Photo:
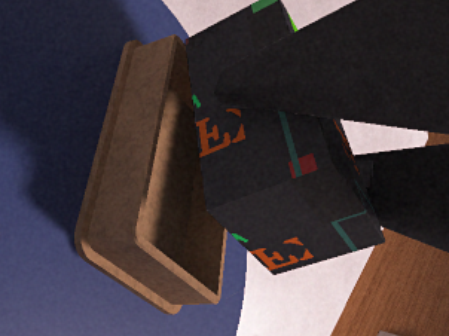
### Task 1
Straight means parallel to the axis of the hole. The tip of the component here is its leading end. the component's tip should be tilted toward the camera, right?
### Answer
no
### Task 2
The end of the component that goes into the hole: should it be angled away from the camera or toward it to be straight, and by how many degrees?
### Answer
Away from the camera, 8°
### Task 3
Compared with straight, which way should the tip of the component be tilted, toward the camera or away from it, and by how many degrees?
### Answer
Away from the camera, 8°
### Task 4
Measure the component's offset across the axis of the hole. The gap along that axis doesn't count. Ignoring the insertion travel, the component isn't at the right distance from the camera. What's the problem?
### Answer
It's too far from the camera.
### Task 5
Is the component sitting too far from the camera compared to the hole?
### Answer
Yes
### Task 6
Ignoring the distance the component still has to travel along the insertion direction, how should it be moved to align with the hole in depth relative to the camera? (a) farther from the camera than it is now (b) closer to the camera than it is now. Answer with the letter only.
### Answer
b
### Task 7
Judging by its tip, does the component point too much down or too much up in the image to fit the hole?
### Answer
down
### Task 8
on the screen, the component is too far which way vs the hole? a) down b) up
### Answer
b
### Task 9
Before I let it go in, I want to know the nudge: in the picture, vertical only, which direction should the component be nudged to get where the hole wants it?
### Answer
Down
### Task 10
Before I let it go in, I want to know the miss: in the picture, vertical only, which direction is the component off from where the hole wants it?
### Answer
Up
